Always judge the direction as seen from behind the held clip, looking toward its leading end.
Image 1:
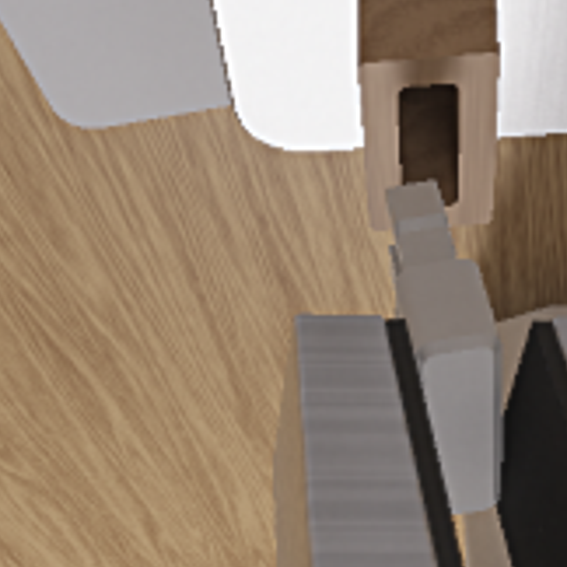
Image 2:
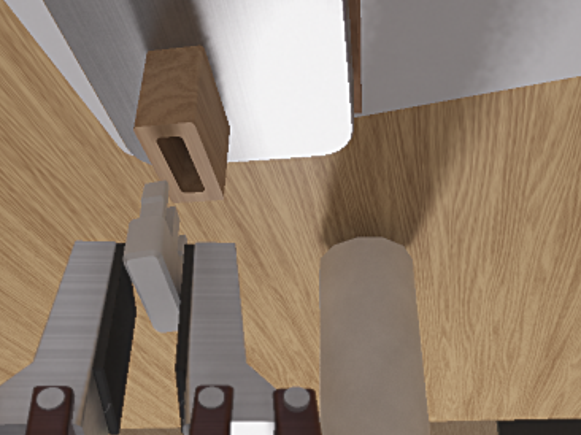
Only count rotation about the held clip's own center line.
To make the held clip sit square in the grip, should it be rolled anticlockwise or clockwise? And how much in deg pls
12° clockwise
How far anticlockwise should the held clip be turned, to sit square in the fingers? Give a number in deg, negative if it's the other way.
-12
